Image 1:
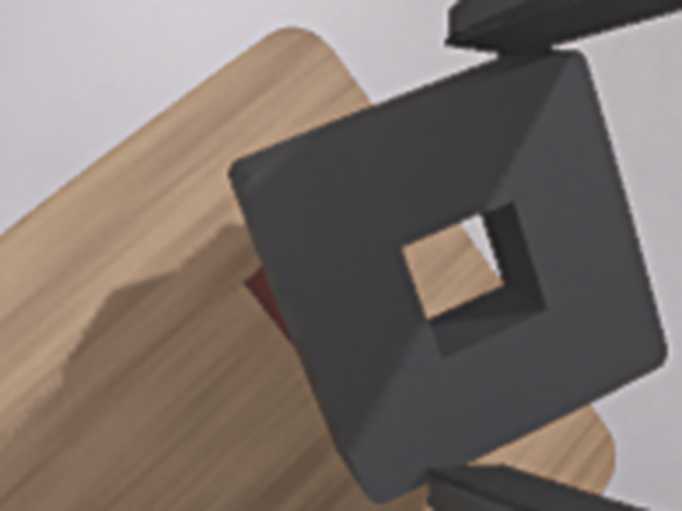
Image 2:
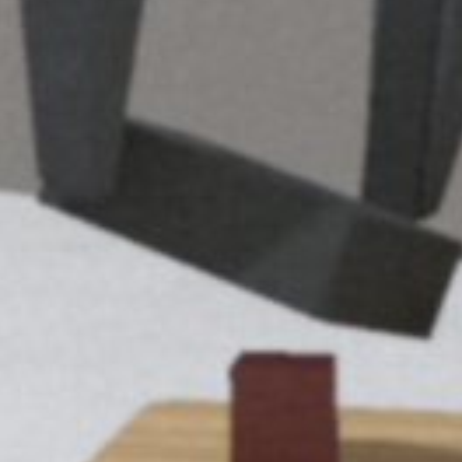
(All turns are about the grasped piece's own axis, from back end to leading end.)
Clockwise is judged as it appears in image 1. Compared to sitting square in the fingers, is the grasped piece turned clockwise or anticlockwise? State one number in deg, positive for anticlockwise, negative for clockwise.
25.8
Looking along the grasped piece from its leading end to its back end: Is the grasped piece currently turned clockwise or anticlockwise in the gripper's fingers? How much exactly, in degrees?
25.8° clockwise
